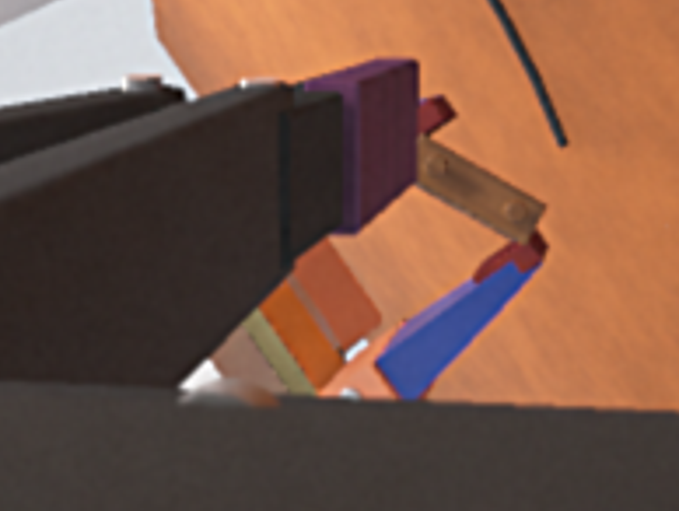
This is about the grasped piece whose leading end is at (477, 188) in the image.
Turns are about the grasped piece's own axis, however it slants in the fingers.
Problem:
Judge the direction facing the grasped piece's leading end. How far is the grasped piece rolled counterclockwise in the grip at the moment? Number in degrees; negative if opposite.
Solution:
24.6
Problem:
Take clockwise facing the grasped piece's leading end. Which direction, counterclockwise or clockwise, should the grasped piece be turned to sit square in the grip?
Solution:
clockwise
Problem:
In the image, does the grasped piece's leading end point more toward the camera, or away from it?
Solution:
toward
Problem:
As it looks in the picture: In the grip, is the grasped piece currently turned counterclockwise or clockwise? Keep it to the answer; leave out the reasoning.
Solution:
counterclockwise
